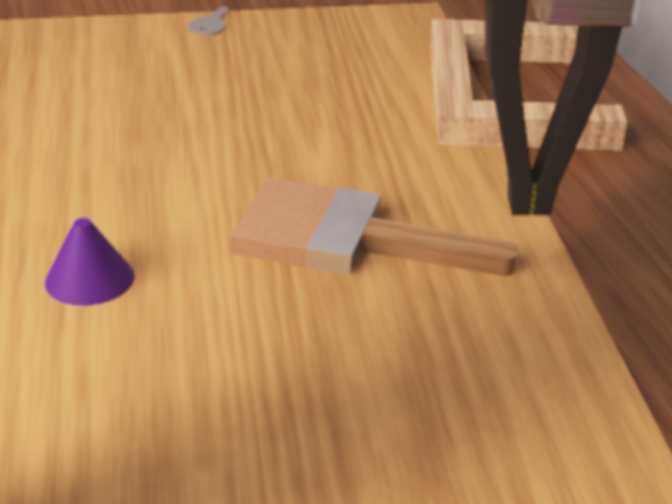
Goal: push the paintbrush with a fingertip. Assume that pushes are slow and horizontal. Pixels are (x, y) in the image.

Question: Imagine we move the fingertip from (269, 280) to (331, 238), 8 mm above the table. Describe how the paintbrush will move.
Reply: It slides along with almost no turn.
